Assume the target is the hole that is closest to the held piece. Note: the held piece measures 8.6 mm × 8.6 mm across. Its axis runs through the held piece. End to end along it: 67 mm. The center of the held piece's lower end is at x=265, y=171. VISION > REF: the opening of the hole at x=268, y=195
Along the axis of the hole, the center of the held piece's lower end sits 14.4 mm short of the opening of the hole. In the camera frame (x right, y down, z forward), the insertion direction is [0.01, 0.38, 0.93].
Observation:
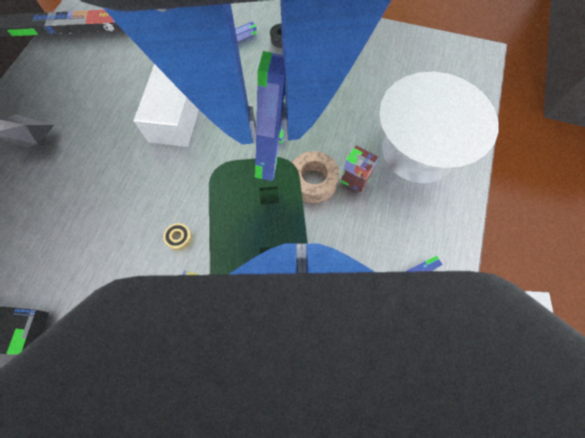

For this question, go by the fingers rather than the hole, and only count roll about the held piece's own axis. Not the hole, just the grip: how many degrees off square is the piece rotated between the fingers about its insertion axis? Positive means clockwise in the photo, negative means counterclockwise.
15°
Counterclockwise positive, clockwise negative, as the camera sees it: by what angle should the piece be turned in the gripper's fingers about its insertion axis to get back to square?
15°
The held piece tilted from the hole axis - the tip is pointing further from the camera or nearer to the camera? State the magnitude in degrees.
0°
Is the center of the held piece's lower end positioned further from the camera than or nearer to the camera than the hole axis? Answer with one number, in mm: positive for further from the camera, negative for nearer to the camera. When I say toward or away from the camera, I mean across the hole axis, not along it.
6
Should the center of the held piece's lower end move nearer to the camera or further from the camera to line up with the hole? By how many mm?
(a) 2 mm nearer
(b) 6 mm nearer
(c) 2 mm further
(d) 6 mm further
b
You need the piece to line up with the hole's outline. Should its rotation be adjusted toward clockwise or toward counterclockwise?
It should be adjusted toward counterclockwise.
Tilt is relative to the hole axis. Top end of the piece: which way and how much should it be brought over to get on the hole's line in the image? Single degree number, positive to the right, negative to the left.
-7°
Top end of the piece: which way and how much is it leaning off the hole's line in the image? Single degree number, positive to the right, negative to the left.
7°
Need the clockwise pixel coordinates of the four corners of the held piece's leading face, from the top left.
x=258, y=162, x=276, y=165, x=272, y=180, x=255, y=177
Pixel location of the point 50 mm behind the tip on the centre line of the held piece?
x=270, y=99
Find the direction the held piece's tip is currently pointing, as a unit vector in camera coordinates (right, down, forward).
[-0.11, 0.40, 0.91]
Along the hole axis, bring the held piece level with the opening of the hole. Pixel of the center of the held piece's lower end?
x=267, y=185
